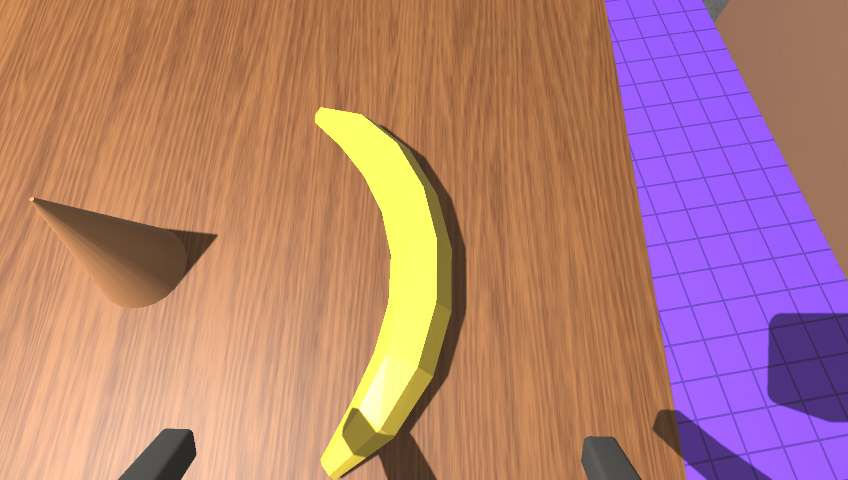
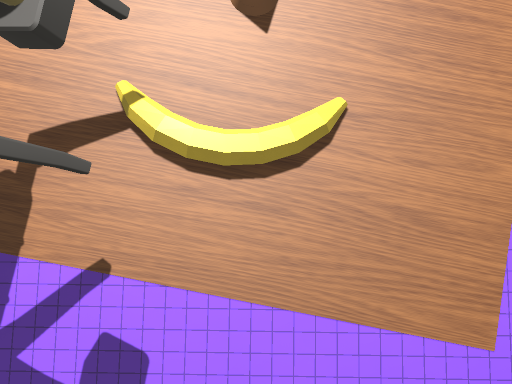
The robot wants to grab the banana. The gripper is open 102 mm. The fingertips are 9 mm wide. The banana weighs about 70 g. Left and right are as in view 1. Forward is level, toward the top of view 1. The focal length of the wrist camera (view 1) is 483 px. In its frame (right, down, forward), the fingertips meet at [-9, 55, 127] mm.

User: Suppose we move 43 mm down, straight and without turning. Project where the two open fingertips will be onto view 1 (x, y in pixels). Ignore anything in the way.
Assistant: [250, 442] and [544, 447]

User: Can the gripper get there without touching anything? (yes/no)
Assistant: yes

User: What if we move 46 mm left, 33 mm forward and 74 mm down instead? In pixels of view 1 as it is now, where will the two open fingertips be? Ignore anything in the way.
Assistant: [177, 357] and [413, 361]

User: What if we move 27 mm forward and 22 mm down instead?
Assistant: [238, 354] and [552, 359]

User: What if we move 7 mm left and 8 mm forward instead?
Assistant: [174, 411] and [552, 418]

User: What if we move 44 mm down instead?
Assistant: [250, 442] and [544, 447]
